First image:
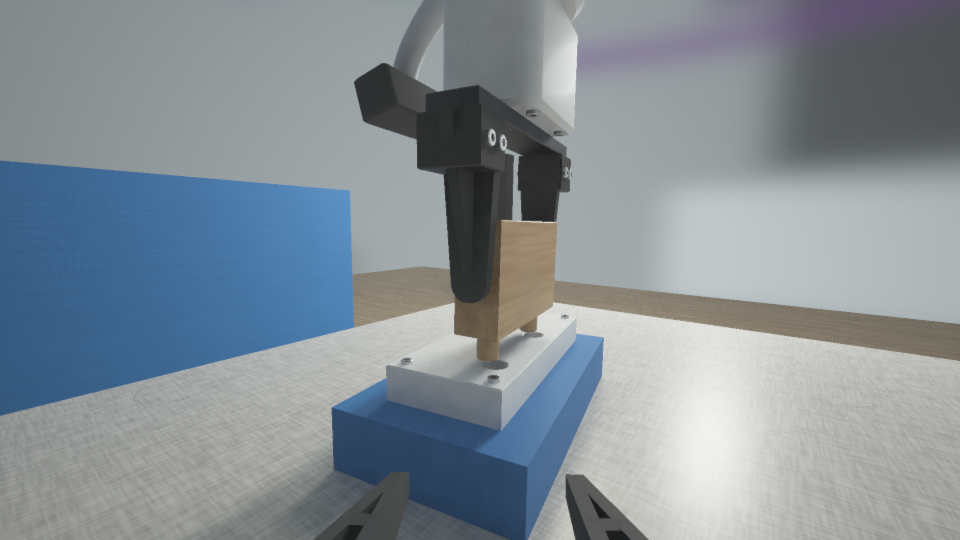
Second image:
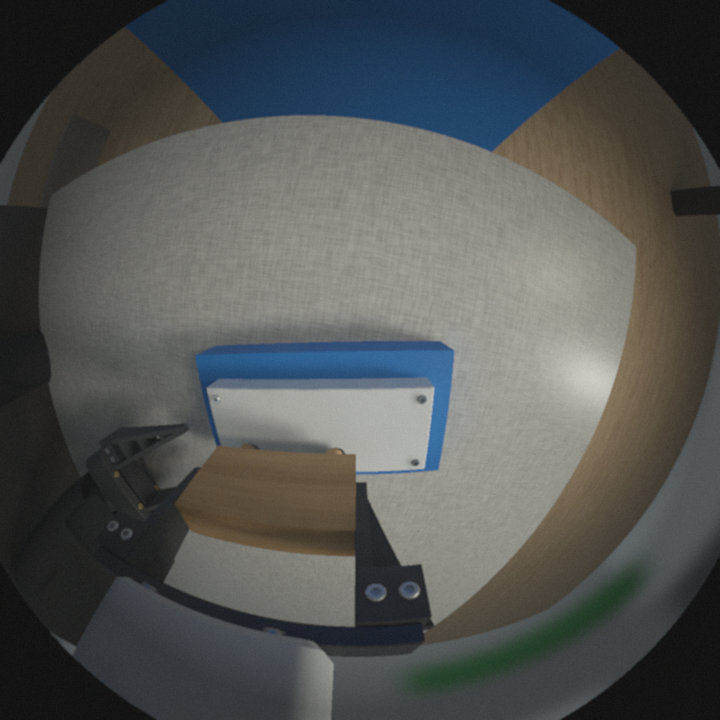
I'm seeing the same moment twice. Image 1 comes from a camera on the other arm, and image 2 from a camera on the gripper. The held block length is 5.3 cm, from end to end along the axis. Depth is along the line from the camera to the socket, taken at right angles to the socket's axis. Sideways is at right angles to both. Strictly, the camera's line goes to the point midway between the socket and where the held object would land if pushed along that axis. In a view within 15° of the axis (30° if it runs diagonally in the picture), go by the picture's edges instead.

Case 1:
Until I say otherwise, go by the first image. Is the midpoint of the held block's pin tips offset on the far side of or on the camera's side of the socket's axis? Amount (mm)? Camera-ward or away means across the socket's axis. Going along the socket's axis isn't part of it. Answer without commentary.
0.3 mm to the far side
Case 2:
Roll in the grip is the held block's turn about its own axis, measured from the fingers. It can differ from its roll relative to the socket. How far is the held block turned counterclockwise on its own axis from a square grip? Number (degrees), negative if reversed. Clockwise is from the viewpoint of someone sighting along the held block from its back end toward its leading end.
0
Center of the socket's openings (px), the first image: (516, 347)
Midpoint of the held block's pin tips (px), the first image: (510, 342)
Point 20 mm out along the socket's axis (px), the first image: (517, 302)
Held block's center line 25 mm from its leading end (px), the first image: (512, 285)
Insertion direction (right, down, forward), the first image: [-0.01, 0.99, 0.12]
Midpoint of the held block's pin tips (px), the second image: (289, 452)
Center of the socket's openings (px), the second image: (292, 454)
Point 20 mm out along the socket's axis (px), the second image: (283, 479)
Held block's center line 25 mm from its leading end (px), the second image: (277, 486)
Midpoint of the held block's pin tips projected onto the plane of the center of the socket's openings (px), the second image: (290, 450)
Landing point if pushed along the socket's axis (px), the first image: (510, 347)
